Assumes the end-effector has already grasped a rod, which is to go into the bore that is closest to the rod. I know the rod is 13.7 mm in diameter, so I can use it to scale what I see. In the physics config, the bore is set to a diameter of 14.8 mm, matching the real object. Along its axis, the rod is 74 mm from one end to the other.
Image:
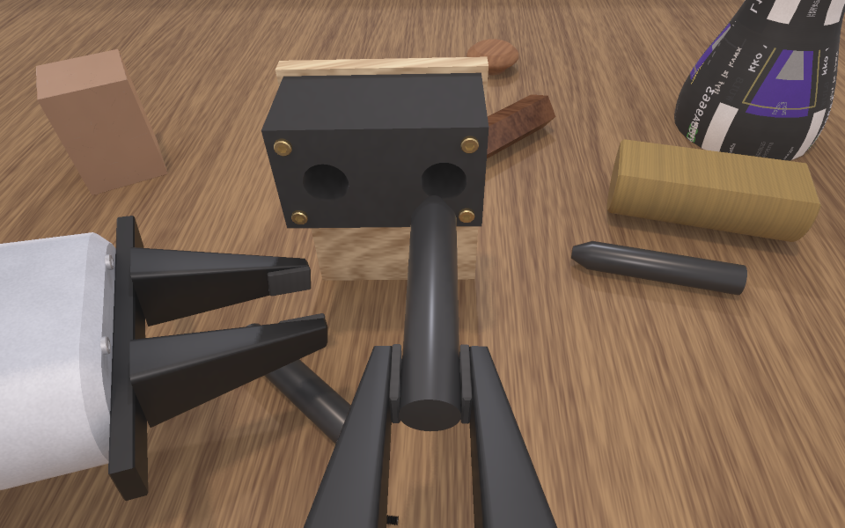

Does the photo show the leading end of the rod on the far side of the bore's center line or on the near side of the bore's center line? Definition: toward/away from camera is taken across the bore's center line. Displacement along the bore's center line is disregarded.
far side

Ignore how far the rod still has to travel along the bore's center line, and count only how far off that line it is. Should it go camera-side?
Yes.

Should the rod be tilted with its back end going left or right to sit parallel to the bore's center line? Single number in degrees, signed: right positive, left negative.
1

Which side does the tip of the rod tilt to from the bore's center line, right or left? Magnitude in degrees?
1° right

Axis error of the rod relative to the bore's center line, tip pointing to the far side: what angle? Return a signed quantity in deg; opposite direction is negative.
0

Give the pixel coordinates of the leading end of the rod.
[434, 202]

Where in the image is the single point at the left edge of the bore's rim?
[420, 182]

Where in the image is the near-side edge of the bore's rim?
[443, 162]

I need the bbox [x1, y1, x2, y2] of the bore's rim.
[420, 162, 466, 199]

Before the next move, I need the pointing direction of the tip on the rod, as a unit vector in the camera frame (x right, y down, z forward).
[0.03, -0.71, 0.70]

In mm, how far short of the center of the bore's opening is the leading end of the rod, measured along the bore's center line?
7.5 mm

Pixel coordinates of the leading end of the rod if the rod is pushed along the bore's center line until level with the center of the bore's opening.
[433, 188]

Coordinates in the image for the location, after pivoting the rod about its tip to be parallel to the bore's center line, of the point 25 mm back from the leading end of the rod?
[434, 258]

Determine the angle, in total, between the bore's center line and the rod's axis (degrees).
1
